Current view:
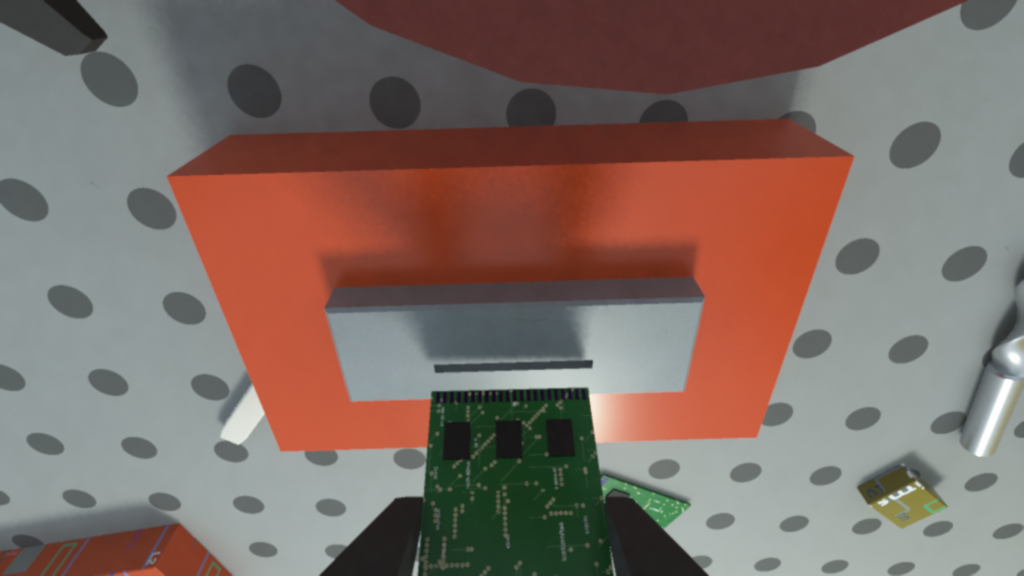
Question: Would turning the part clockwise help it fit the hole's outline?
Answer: No.
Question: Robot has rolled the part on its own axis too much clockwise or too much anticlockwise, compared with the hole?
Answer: clockwise
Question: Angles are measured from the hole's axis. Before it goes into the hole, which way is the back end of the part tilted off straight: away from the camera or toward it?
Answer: The back end is tilted 19° away from the camera.
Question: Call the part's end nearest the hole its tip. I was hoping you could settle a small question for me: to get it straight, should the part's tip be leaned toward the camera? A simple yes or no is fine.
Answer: No
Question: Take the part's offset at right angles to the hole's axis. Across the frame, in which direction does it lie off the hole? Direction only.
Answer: left
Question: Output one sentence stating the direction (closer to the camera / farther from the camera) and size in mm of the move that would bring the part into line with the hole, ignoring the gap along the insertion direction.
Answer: Move it 3 mm closer to the camera.
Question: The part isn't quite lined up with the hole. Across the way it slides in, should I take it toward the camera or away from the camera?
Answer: toward
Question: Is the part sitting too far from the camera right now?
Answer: Yes
